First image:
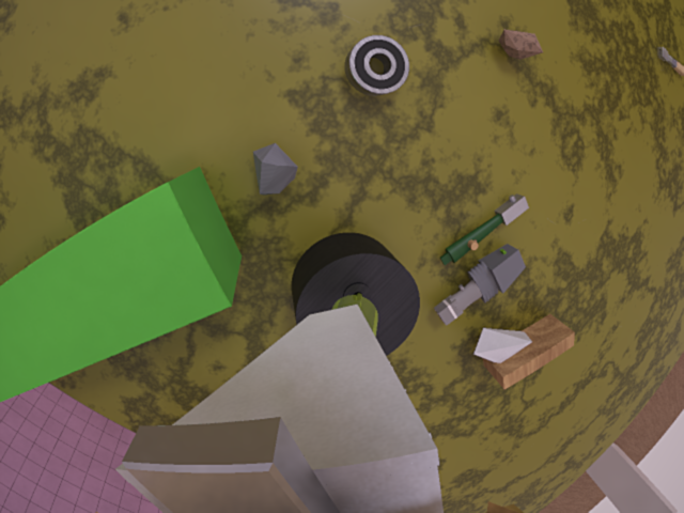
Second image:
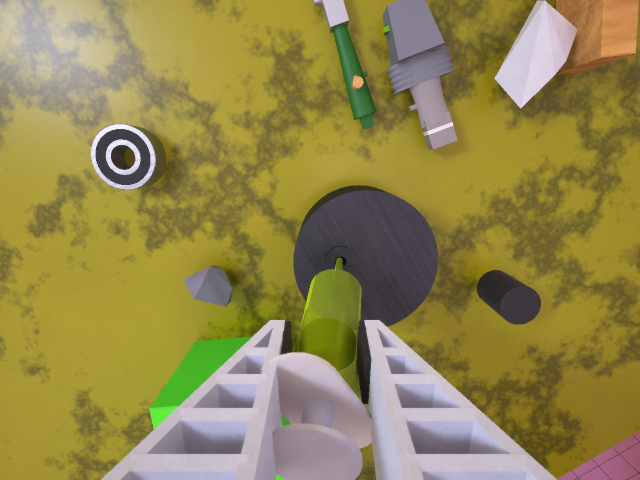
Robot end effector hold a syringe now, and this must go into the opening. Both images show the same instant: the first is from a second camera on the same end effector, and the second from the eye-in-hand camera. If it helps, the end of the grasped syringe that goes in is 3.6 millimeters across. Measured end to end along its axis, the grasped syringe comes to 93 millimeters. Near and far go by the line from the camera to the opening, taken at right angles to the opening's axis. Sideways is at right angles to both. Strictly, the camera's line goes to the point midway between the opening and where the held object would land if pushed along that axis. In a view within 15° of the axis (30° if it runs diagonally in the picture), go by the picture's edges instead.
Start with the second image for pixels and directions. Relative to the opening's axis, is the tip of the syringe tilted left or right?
right

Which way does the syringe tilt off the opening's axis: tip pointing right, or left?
right

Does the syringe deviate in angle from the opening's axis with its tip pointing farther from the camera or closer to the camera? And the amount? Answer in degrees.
17 degrees closer

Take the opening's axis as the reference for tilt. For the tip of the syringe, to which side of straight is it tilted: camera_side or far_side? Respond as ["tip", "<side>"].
["tip", "camera_side"]

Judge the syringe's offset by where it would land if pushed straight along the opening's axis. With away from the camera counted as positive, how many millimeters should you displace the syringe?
1.1 mm

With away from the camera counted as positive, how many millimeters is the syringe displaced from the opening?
-1.1 mm
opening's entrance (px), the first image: [357, 296]
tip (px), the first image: [359, 295]
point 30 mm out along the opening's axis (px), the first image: [373, 326]
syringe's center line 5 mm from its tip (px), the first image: [358, 300]
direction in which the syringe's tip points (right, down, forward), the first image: [0.15, -0.31, 0.94]
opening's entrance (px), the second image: [340, 261]
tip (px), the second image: [339, 260]
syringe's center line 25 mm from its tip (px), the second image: [335, 293]
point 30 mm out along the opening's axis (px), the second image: [344, 281]
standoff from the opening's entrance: 1.0 mm
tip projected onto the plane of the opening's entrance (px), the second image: [339, 259]
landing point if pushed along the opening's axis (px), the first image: [359, 295]

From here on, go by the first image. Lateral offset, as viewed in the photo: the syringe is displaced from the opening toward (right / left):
Right

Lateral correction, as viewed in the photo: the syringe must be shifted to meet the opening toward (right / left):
Left
